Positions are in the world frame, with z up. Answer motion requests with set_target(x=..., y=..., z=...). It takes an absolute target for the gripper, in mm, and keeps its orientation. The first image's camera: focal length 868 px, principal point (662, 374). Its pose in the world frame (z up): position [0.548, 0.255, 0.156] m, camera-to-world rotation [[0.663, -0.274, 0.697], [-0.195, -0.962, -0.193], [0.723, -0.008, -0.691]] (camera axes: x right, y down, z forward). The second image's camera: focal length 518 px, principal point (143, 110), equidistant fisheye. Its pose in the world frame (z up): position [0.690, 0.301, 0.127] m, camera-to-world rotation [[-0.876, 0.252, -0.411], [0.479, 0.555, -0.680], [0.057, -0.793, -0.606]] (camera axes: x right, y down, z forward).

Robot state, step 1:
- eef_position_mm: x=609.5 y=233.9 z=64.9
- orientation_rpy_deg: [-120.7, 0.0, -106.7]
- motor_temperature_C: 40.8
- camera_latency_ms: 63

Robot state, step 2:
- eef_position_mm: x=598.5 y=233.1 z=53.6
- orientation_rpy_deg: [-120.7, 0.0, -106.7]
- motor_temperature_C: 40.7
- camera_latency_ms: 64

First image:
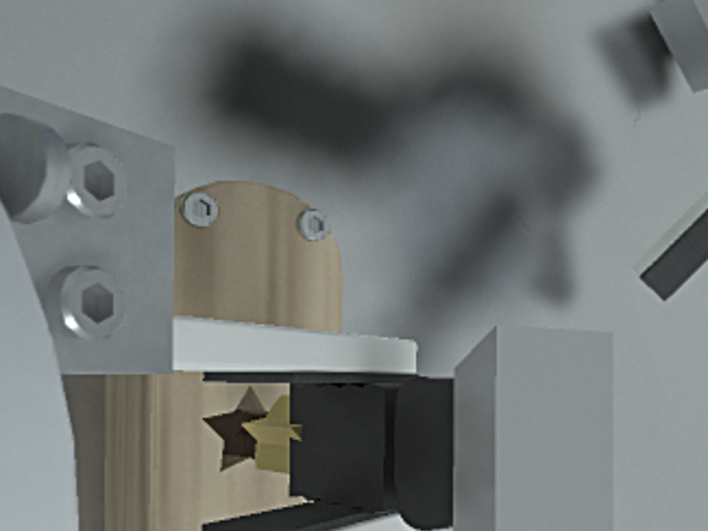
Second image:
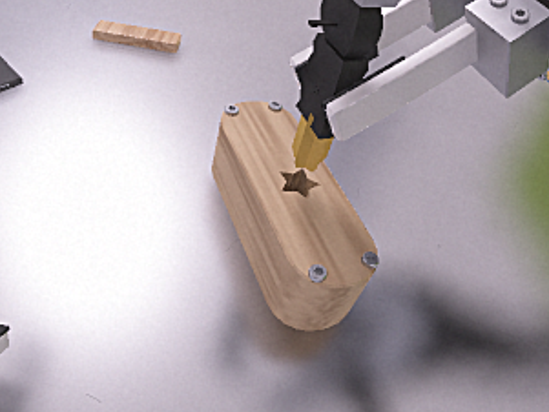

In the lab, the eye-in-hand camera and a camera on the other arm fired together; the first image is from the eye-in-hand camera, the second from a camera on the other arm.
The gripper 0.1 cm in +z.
set_target(x=598.5, y=233.1, z=54.6)
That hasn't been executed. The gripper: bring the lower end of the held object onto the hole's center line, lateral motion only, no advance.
set_target(x=598.5, y=233.1, z=53.6)
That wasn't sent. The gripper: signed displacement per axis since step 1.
x=-11.0 y=-0.8 z=-11.3
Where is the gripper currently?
x=598.5 y=233.1 z=53.6
